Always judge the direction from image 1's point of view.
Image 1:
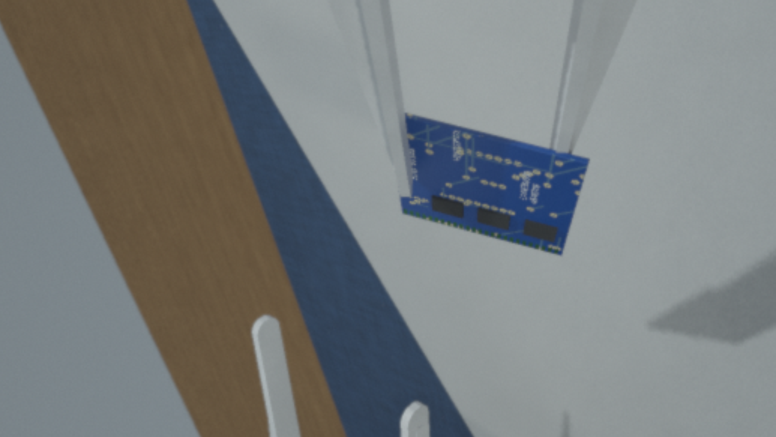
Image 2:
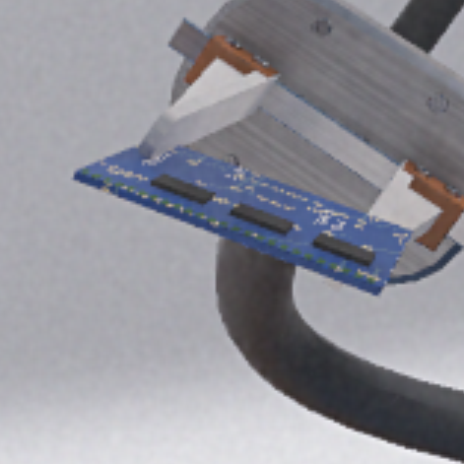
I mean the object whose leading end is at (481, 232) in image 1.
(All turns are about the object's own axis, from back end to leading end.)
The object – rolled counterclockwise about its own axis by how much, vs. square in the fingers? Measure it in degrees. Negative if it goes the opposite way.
-15.4

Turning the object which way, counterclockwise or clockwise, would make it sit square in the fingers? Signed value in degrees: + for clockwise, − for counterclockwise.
-15.4

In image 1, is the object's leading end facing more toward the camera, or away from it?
away
